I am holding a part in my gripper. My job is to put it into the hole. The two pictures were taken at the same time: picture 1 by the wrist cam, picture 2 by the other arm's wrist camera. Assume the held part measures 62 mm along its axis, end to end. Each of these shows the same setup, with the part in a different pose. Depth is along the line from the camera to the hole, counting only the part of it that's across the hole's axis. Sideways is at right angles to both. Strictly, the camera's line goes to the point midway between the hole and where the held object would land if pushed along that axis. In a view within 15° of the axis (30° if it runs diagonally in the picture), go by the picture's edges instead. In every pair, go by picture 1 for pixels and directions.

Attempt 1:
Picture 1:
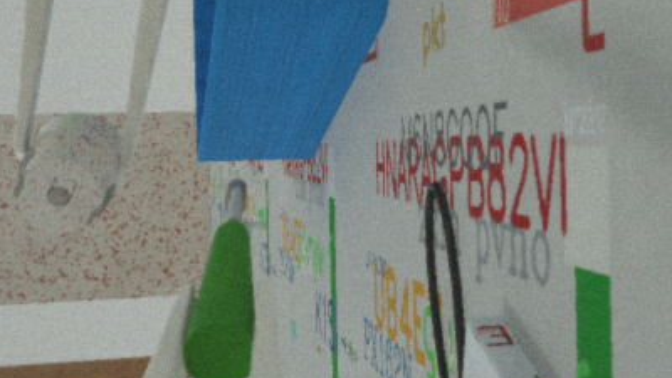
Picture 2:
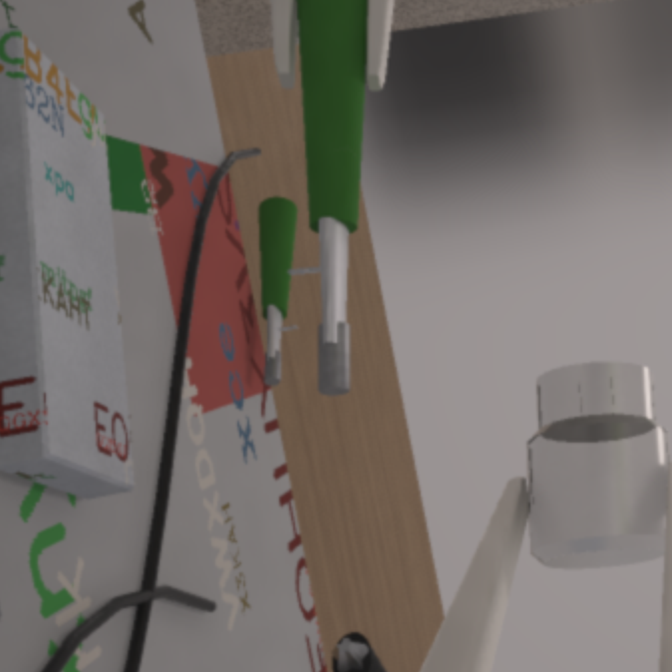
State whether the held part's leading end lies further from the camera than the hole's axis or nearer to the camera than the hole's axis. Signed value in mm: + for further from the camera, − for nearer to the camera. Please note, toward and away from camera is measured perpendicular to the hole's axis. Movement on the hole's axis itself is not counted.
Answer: -11.9

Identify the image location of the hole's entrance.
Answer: x=58, y=196

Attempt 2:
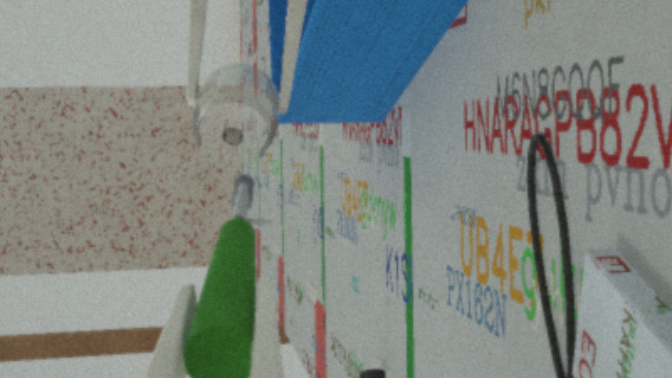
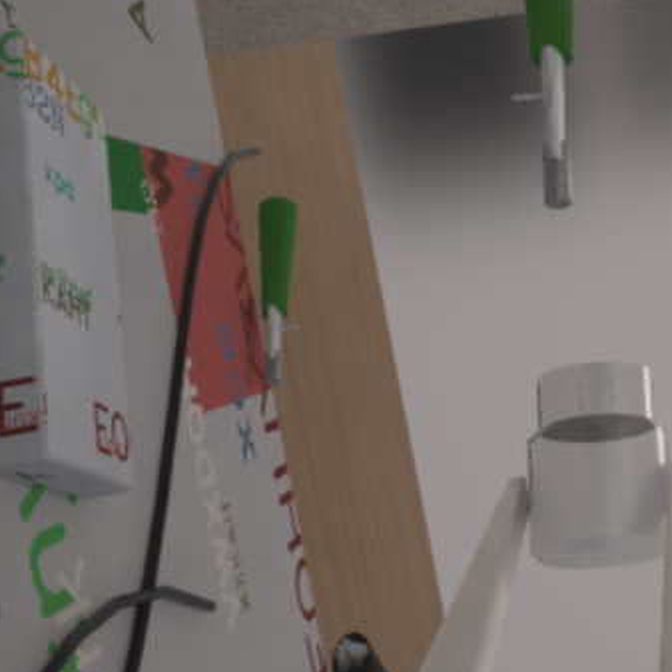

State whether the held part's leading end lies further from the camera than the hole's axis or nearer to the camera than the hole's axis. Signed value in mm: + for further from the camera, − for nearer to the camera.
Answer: -0.8

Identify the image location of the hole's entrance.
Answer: x=232, y=136
